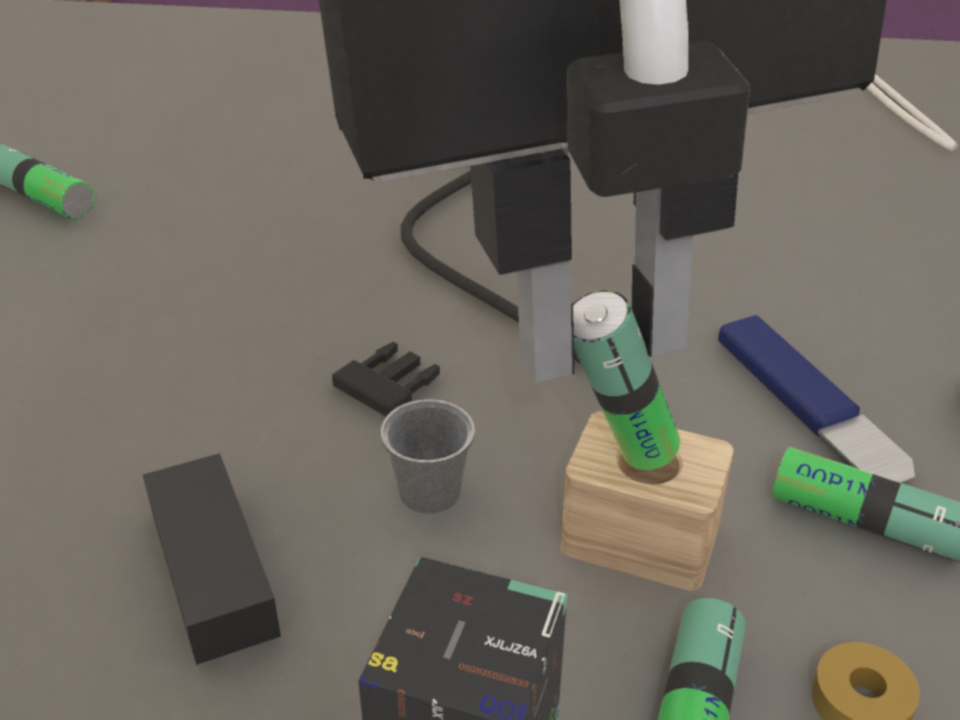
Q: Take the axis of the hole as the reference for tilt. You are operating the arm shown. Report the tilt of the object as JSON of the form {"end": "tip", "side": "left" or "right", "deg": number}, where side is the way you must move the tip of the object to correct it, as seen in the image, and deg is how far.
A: {"end": "tip", "side": "left", "deg": 17.8}
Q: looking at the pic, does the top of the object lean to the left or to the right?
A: left
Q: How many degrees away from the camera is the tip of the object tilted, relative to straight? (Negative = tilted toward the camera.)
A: 14.2°
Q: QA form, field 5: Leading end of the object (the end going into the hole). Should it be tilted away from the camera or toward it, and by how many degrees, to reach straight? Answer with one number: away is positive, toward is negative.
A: -14.2°
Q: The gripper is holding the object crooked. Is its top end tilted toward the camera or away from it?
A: toward
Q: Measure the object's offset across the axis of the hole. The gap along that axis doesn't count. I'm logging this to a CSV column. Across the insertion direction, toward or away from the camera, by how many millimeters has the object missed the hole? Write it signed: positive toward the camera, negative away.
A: 0.8
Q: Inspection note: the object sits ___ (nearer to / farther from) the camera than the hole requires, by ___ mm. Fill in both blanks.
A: Nearer to, 0.8 mm
